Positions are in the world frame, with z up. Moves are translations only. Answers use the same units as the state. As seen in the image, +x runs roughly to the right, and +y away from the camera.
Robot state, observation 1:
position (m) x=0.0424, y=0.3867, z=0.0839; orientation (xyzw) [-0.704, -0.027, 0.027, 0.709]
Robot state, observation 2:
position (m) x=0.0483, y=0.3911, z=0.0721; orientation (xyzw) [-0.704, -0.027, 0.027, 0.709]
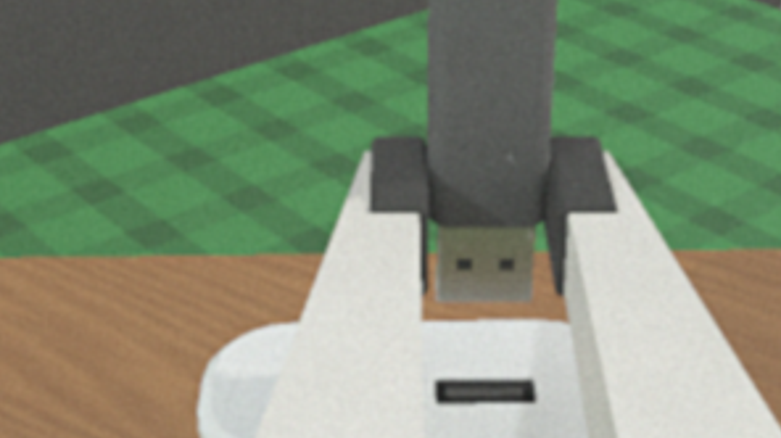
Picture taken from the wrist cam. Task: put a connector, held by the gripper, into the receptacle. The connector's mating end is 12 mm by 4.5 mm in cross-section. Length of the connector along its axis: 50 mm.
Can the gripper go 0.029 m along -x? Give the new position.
x=0.0193, y=0.3911, z=0.0721
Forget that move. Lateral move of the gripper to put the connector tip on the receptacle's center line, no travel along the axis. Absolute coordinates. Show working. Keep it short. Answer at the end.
Now at x=0.0483, y=0.3911, z=0.0721
Move by x=0.0006, y=-0.0065, z=0.0000
x: 0.0483 + 0.0006 = 0.0489
y: 0.3911 - 0.0065 = 0.3846
z: 0.0721 + 0.0000 = 0.0721
So: x=0.0489, y=0.3846, z=0.0721
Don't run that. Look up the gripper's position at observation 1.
x=0.0424, y=0.3867, z=0.0839
